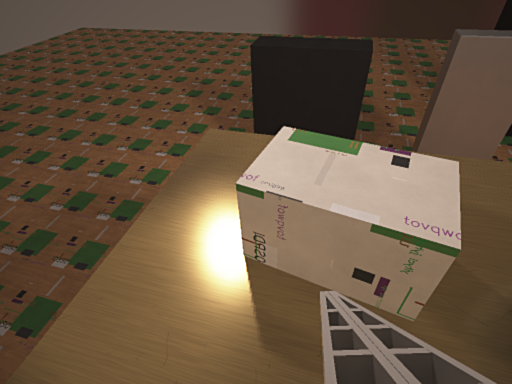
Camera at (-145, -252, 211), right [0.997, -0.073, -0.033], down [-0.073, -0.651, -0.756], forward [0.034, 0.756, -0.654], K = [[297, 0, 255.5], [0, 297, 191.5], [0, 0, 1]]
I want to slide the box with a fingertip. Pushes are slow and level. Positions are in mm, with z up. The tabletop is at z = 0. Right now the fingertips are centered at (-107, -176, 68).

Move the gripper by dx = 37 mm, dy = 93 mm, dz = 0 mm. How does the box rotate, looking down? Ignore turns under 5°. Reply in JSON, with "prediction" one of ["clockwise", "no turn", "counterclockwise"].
{"prediction": "no turn"}

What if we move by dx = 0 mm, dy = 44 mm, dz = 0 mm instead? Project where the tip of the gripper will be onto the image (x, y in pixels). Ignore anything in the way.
(309, 235)

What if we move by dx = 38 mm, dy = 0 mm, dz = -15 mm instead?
(392, 309)

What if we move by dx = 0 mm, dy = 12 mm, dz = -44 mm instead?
(314, 318)

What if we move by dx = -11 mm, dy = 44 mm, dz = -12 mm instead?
(291, 248)

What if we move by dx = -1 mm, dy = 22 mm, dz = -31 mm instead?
(311, 293)

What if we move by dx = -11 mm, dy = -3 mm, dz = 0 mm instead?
(306, 307)

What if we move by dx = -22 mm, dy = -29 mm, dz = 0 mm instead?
(294, 367)

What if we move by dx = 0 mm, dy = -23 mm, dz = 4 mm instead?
(342, 344)
